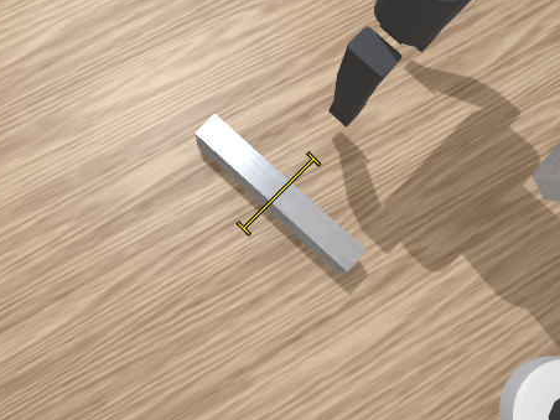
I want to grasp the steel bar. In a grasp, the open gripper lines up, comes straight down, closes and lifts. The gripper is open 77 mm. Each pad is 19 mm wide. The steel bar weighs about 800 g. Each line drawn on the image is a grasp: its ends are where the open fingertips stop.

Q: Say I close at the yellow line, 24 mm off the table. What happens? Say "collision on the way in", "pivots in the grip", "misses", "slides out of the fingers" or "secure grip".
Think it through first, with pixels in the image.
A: Open fingertips: (243, 228) and (313, 159)
Way in: clear.
The fingers overlap it by 6 mm from their tips.
Width at the pads: 21 mm
Once gripped, the pads press on it head-on.
Weight: about 800 g
Center of mass: (276, 194), 1 mm horizontally from the middle of where it's gripped
The pads can hold that.
Answer: secure grip
